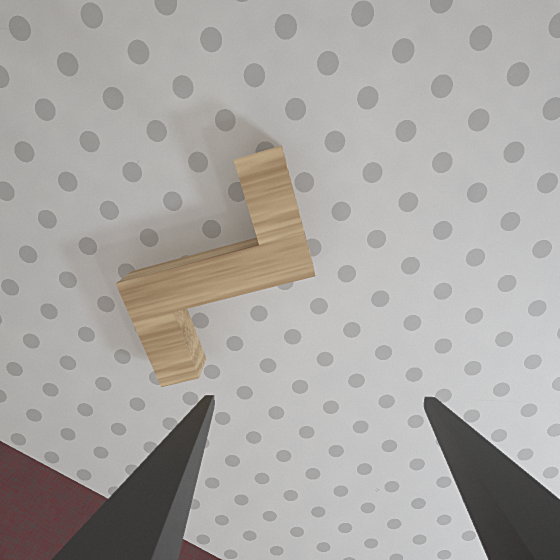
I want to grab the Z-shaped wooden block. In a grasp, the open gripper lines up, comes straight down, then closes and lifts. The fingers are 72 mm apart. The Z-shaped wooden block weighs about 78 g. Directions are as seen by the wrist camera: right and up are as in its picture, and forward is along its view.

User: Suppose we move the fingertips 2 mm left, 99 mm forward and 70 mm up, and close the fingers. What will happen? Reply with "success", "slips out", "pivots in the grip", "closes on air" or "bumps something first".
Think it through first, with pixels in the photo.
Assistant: Open fingertips: (239, 232) and (358, 232)
Their height above the table: 4 mm
Way in: clear.
The fingers overlap it by 20 mm from their tips.
Width at the pads: 27 mm
Once gripped, the pads press on it about 10° from head-on.
Weight: about 78 g
Center of mass: (218, 273), 45 mm horizontally from the middle of where it's gripped
The pads can hold that.
Answer: success

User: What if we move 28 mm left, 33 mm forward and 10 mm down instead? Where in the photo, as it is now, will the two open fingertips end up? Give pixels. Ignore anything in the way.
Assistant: (162, 398) and (330, 399)

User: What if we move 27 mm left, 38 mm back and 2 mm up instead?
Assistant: (78, 438) and (370, 441)

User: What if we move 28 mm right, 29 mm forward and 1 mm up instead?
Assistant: (292, 375) and (465, 376)

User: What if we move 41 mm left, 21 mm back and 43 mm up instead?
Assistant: (63, 275) and (308, 275)
